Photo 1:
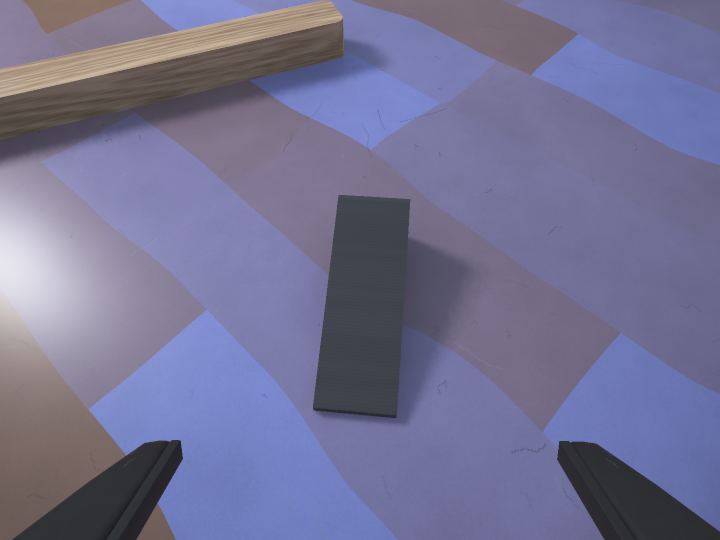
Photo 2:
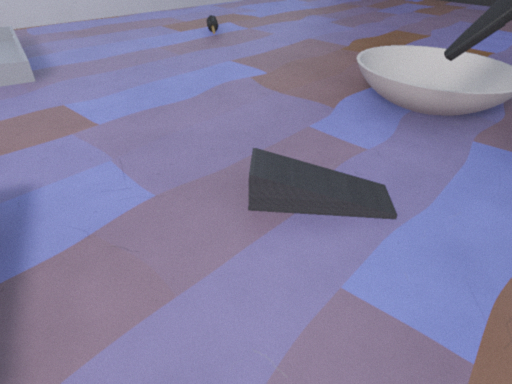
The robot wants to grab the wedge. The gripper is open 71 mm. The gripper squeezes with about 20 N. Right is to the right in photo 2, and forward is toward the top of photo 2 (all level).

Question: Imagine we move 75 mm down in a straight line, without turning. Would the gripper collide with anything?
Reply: Yes
